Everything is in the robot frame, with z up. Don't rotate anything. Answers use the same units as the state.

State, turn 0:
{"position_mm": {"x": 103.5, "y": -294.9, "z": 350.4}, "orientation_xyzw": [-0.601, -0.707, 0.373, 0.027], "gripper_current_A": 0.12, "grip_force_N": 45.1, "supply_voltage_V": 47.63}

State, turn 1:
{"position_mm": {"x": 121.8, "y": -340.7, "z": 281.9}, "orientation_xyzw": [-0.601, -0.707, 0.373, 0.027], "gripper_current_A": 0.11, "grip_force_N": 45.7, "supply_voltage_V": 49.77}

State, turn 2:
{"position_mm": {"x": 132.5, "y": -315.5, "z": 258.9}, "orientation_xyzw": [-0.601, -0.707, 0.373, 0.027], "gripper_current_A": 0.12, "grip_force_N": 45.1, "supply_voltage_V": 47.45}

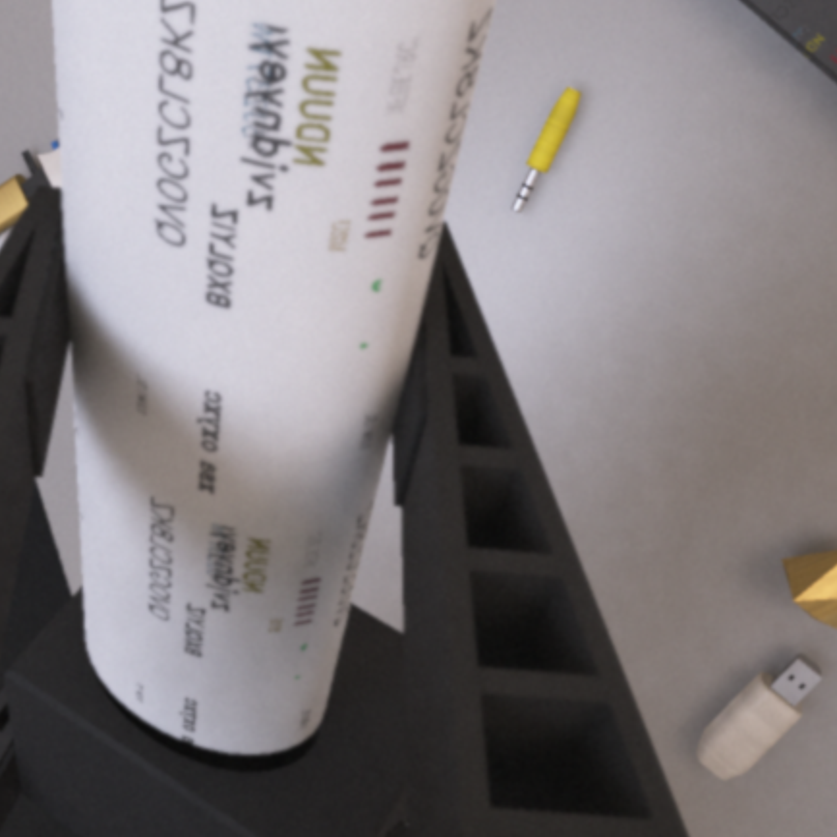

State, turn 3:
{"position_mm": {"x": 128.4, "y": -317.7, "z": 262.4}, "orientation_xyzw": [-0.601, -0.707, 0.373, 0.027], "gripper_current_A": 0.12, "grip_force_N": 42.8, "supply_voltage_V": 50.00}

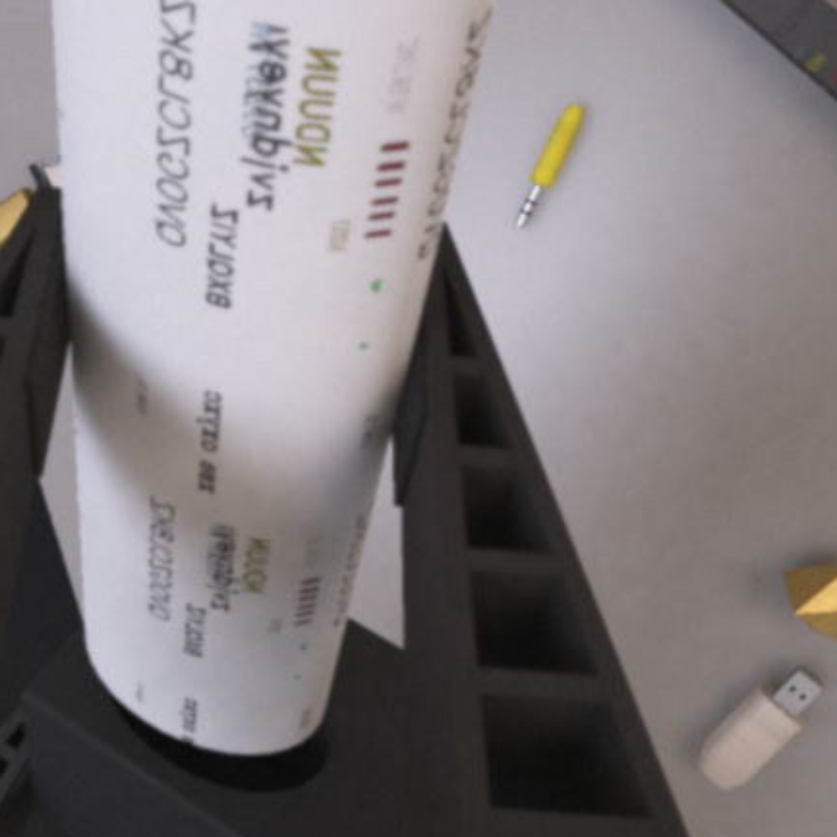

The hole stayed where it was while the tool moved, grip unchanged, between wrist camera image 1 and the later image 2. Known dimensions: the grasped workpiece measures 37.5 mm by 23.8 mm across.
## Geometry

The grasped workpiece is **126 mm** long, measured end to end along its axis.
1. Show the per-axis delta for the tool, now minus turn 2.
{"x": -4.1, "y": -2.2, "z": 3.5}
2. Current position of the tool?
{"x": 128.4, "y": -317.7, "z": 262.4}
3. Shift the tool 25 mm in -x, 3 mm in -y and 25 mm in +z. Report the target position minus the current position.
{"x": -25.0, "y": -3.0, "z": 25.0}
